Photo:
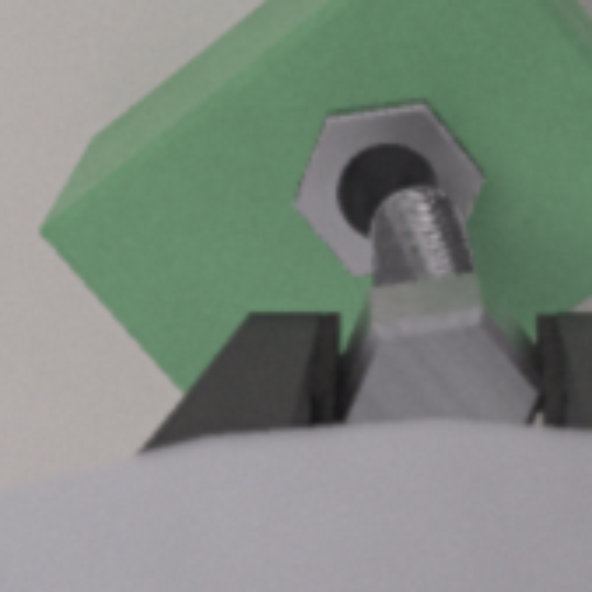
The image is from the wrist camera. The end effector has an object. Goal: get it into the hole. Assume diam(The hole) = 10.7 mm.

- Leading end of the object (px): [418, 231]
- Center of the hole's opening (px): [388, 193]
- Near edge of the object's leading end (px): [418, 186]
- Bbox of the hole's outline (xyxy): [336, 143, 440, 242]
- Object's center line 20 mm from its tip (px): [427, 302]
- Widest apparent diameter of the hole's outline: 104 px
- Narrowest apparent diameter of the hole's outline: 99 px
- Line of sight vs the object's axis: 19 deg
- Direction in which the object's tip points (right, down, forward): [-0.07, -0.31, 0.95]
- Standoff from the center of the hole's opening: 5 mm
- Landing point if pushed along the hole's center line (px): [417, 218]

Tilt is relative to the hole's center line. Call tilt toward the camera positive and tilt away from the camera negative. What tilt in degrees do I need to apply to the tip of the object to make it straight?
-2°

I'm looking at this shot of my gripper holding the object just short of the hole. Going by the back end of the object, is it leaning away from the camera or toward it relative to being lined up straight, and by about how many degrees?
Away from the camera, 2°

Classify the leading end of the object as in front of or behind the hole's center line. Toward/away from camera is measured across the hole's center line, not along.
Behind

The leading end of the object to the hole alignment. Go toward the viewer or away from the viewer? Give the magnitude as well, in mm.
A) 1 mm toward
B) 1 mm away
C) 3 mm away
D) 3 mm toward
D
